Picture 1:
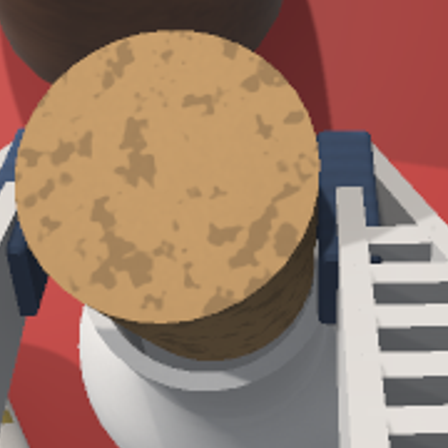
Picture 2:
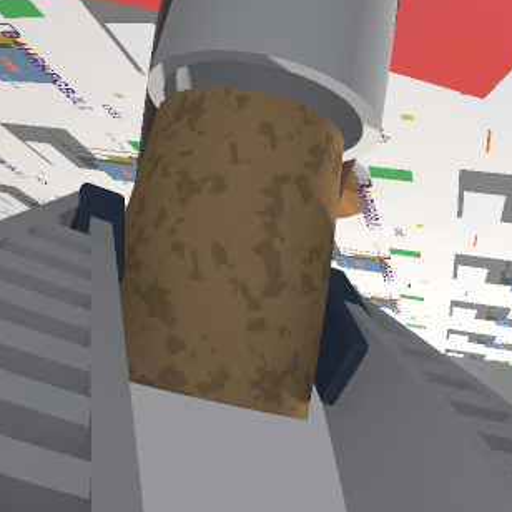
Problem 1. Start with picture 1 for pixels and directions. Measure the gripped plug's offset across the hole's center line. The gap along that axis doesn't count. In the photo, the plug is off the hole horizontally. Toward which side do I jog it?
The left side
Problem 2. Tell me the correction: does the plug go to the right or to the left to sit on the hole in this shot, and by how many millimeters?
To the left, 1.2 millimeters
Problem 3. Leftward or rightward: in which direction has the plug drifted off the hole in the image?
Rightward
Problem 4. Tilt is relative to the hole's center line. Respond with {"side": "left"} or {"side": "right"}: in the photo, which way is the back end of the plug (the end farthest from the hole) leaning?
{"side": "left"}
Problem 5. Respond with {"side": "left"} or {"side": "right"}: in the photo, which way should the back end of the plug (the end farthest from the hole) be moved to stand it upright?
{"side": "right"}
